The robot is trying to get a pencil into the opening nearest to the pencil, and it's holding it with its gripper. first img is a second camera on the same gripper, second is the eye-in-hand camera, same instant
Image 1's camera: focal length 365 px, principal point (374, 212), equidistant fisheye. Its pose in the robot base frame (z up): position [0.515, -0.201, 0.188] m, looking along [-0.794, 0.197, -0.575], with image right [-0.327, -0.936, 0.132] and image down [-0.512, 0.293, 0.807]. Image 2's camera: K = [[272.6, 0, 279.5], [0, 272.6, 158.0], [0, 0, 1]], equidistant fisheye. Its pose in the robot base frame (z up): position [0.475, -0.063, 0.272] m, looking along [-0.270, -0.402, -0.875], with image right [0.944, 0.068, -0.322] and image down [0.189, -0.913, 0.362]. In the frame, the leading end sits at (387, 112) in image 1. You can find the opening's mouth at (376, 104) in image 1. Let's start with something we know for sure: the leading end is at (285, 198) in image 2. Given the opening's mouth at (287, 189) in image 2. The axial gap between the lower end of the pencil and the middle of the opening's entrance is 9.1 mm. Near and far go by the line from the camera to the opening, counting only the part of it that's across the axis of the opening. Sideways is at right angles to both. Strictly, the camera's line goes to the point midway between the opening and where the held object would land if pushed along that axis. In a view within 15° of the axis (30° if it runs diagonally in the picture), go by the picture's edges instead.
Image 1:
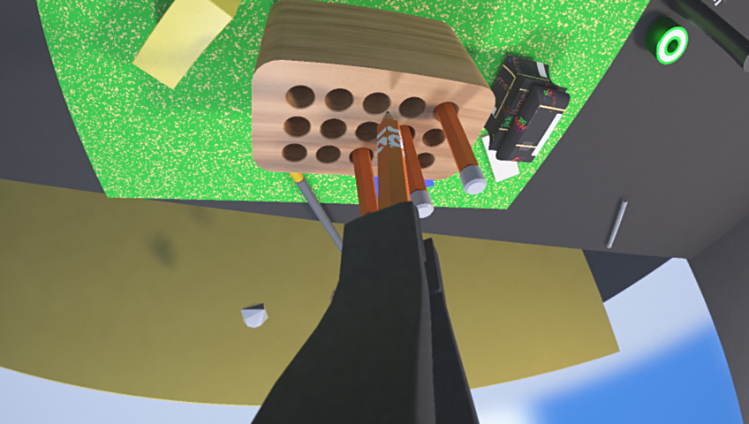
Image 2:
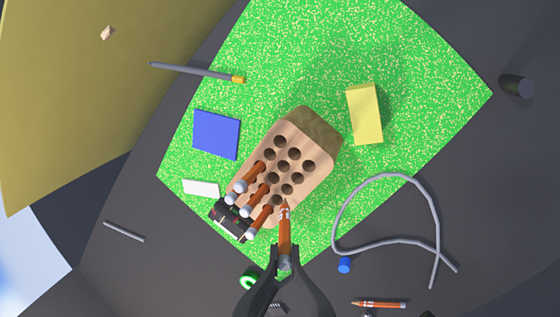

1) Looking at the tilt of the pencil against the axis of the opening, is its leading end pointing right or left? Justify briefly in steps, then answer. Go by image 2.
Leading end at (285, 198)
50 mm back along its center line: (284, 232)
If it were straight, that would be at (264, 231)
The difference has a component of 18.3 px right
At about 1.37 px/mm, that's 18.3 / 1.37 = 13.4 mm
Its rear end leans asin(13.4 / 50) = 16° that way, so its leading end points left
So: left
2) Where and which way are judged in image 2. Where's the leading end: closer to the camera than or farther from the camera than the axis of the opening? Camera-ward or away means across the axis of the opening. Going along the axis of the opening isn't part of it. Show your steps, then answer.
Image 2: leading end at (285, 198), opening at (287, 189)
Image 1: leading end at (387, 112), opening at (376, 104)
Let g be the gap along the axis, d the offset away from image 2's camera, and s the offset to the right in image 2
s ≈ 2.7 mm
In image 2 it looks 7.4 mm out along the axis: 0.55 g + 0.84 d - 0.01 s = 7.4
In image 1 it looks 3.5 mm across the axis (right is positive): 0.97 d + 0.25 s = 3.5
Solving: g = 9.1 mm, d = 2.9 mm
So: farther
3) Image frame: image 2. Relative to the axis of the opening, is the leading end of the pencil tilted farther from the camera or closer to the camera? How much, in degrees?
9° farther
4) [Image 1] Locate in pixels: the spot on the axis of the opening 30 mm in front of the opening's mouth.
(388, 154)
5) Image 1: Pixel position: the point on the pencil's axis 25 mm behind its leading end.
(389, 140)
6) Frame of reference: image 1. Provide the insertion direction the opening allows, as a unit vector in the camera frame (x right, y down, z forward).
[-0.13, -0.81, 0.58]
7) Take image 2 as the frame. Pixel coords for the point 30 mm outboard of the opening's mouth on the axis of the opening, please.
(275, 206)
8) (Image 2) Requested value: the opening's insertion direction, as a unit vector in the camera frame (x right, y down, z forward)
[0.32, -0.36, 0.87]
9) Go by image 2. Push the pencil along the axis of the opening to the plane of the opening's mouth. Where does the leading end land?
(288, 193)
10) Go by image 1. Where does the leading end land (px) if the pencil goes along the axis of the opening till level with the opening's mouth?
(384, 98)
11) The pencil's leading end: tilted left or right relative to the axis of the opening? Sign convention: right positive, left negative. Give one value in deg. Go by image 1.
4
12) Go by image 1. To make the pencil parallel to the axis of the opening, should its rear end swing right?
yes
